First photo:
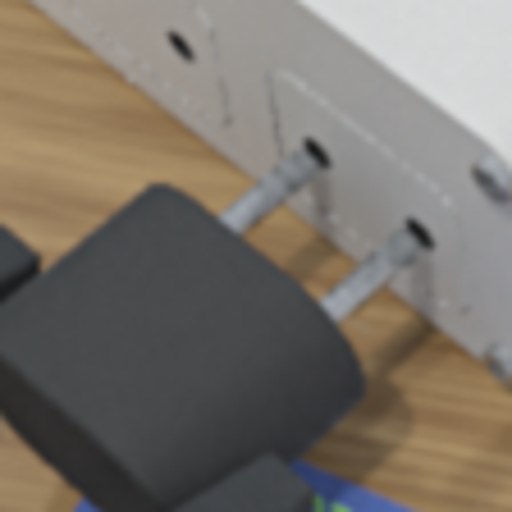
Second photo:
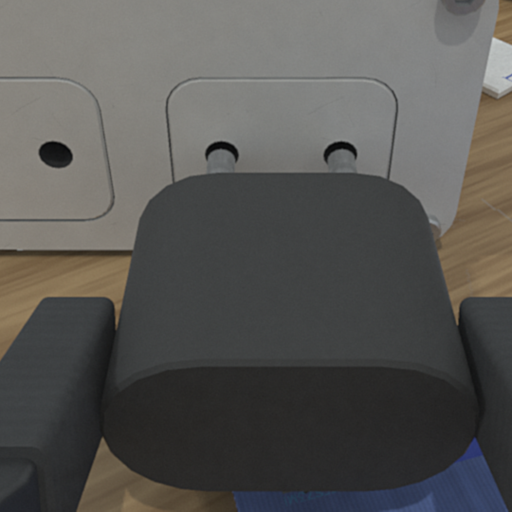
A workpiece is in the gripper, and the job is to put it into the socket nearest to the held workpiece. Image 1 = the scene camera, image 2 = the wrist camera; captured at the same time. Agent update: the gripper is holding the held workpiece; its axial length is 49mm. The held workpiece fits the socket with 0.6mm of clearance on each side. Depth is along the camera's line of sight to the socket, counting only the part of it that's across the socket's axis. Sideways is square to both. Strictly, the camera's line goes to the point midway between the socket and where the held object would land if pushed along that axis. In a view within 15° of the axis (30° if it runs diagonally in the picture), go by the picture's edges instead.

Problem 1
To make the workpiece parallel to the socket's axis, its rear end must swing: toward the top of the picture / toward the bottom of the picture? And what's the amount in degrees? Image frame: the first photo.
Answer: 0.0°
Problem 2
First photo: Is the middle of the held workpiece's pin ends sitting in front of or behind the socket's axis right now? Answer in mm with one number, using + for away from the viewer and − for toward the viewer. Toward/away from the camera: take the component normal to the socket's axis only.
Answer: -0.2
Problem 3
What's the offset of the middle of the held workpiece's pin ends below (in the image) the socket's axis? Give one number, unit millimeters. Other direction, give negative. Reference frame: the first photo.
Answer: -0.1
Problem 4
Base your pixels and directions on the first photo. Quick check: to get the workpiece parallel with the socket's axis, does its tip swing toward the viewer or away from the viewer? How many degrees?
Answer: toward, 0.2°
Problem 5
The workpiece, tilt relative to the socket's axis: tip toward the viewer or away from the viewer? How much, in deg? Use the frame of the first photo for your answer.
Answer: away, 0.2°
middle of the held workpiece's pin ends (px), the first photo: (361, 198)
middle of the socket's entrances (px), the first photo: (368, 193)
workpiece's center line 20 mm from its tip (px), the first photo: (248, 297)
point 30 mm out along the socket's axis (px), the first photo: (196, 343)
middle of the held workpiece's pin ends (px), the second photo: (281, 158)
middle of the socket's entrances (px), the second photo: (281, 154)
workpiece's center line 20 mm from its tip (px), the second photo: (283, 245)
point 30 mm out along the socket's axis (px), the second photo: (284, 293)
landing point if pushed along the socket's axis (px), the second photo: (281, 154)
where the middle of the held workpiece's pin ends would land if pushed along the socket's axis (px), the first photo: (368, 192)
